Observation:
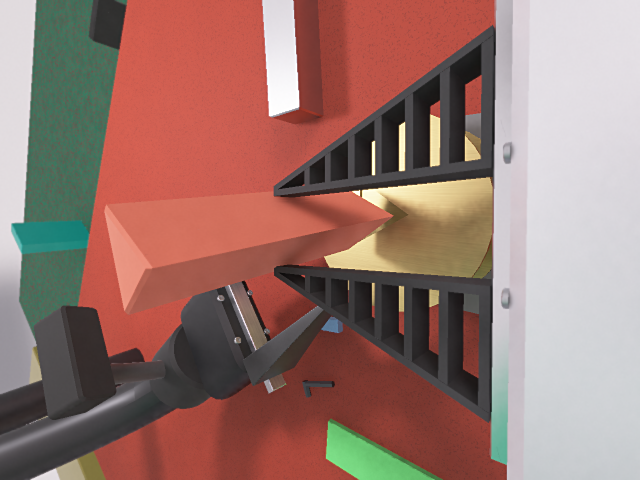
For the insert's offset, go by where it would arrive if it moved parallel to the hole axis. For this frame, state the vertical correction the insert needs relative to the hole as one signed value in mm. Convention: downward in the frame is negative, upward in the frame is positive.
+2.2 mm
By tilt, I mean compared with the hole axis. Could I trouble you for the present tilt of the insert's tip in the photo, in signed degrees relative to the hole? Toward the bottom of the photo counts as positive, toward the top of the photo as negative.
-5.1°
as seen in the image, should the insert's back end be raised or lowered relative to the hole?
it should be raised.
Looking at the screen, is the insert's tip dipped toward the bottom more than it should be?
No
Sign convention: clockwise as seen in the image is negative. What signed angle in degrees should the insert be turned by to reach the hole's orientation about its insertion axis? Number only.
-5.6
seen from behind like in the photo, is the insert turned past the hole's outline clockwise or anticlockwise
anticlockwise
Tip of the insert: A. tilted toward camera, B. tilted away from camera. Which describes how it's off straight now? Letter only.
A
